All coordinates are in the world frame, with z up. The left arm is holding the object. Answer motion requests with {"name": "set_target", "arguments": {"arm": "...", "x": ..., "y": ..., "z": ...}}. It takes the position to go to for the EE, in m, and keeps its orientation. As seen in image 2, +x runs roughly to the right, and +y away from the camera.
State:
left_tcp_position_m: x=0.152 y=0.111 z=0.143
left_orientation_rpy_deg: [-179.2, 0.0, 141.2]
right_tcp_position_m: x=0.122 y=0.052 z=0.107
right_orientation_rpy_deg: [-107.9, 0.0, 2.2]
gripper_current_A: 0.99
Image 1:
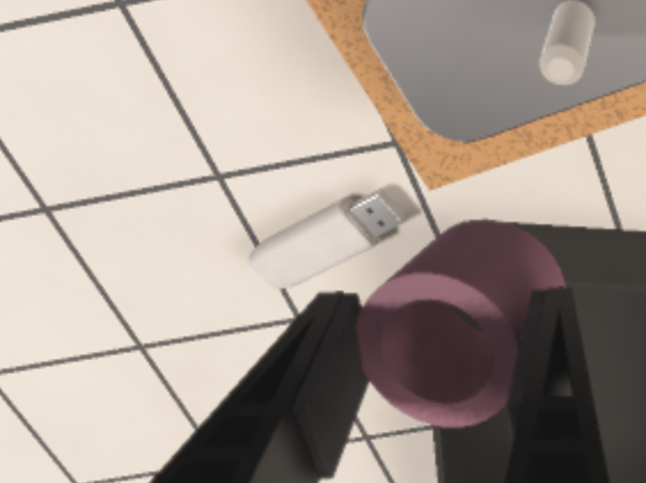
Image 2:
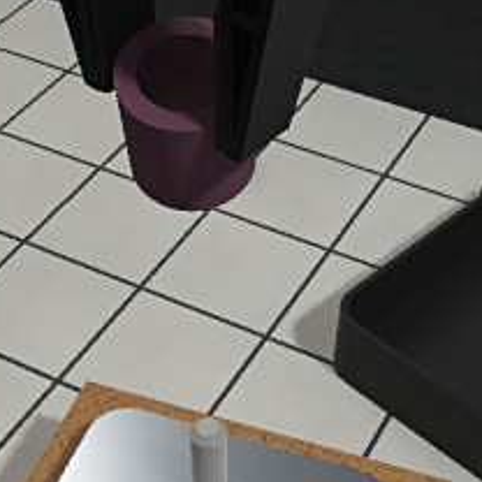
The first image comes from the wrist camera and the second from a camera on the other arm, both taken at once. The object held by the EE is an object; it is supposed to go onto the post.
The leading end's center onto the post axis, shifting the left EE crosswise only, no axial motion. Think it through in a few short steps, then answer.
Now at x=0.152 y=0.111 z=0.143
Move by x=0.001 y=0.002 z=0.000
x: 0.152 + 0.001 = 0.153
y: 0.111 + 0.002 = 0.113
z: 0.143 + 0.000 = 0.143
Answer: {"name": "set_target", "arguments": {"arm": "left", "x": 0.153, "y": 0.113, "z": 0.143}}

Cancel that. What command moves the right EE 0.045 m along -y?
{"name": "set_target", "arguments": {"arm": "right", "x": 0.122, "y": 0.007, "z": 0.107}}
